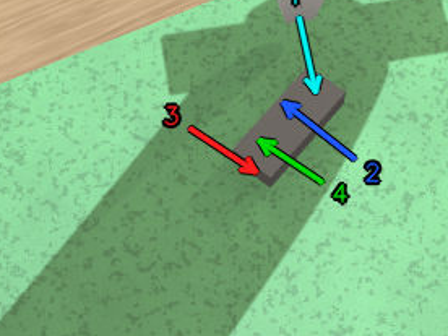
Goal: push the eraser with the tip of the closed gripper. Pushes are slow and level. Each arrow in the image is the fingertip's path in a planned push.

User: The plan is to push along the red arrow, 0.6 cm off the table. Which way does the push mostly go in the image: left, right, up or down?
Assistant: right

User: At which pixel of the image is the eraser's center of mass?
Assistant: [289, 126]

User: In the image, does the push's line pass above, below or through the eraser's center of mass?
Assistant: Below it

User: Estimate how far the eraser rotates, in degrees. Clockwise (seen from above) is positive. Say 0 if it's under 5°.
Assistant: -29
